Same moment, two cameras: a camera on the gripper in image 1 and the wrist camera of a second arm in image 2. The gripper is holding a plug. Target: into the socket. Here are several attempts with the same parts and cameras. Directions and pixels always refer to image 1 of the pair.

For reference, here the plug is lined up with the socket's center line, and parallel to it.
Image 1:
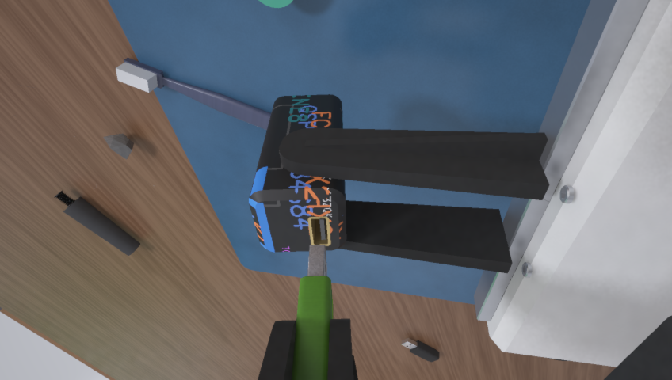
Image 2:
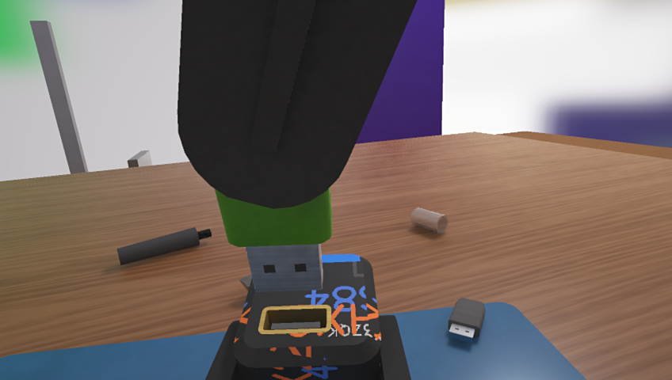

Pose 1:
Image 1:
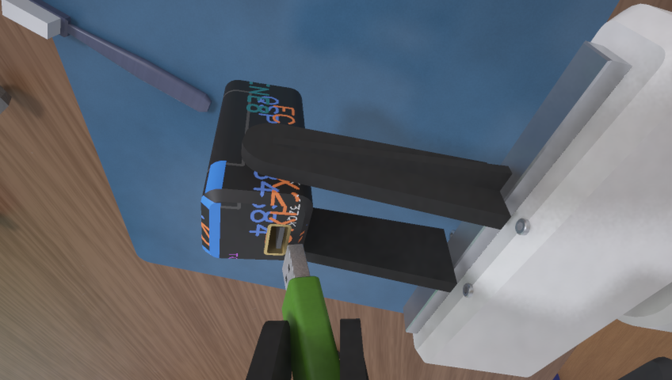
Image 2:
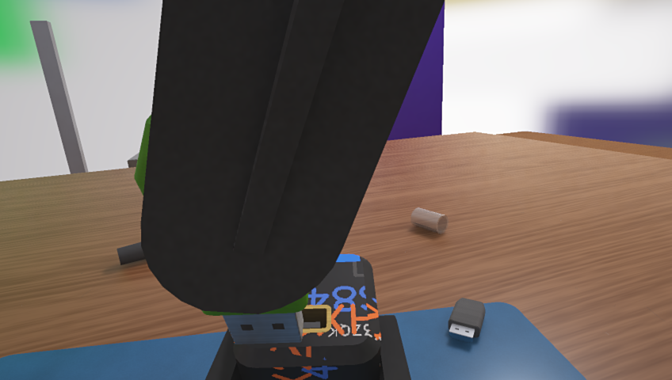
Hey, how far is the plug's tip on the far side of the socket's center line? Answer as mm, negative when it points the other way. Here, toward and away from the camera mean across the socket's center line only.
4.6
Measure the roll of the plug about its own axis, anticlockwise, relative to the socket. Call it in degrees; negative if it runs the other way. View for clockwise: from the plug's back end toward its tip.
-0.2
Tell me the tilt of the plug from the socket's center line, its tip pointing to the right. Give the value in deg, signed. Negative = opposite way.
-7.7
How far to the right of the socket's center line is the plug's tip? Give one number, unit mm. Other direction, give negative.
4.2
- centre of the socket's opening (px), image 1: (277, 240)
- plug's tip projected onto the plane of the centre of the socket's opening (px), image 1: (291, 249)

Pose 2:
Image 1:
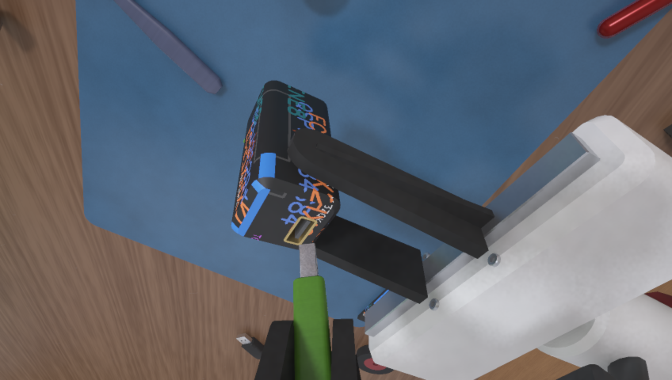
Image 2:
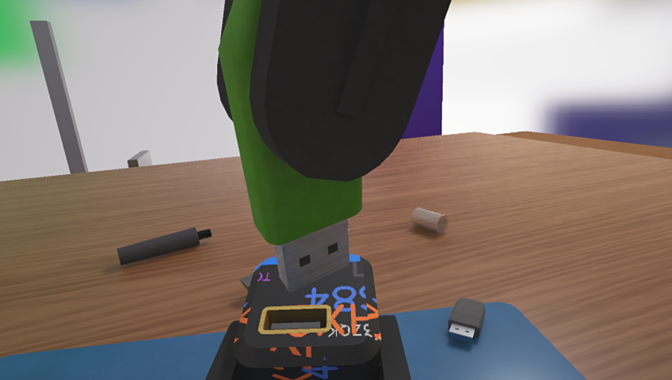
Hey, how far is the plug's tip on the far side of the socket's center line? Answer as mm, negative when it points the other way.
-4.2
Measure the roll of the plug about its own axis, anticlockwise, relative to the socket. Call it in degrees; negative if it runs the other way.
31.1
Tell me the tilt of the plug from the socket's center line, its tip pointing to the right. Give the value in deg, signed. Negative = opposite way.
-0.7
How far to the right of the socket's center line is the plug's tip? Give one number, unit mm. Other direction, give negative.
2.5
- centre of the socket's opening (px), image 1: (300, 231)
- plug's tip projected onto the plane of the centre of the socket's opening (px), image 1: (307, 222)

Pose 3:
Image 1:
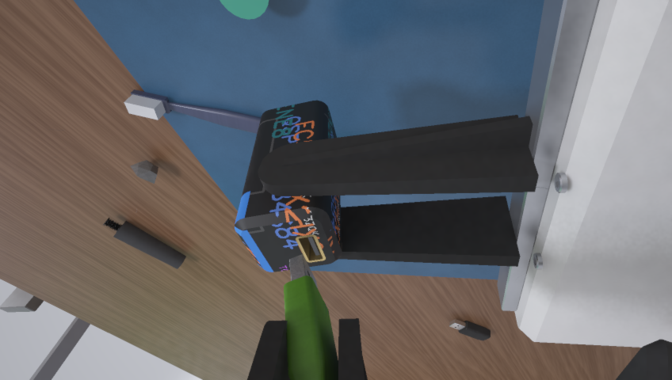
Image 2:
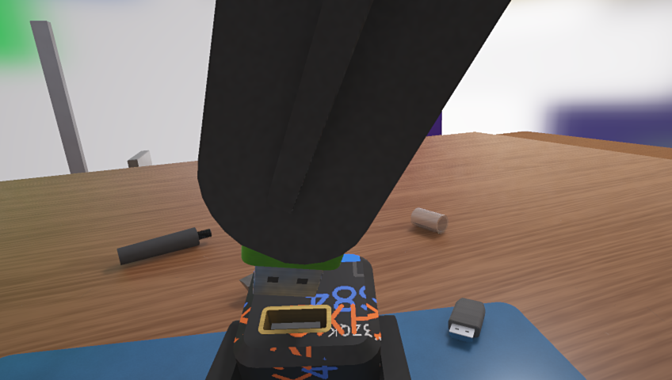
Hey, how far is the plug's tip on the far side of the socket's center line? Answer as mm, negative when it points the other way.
2.5
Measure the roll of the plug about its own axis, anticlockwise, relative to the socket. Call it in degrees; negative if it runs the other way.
4.4
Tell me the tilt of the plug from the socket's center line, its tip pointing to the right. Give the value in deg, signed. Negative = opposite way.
-7.2
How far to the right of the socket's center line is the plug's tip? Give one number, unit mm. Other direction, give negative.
-2.2
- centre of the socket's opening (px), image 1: (311, 249)
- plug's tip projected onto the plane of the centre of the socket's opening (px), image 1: (304, 253)
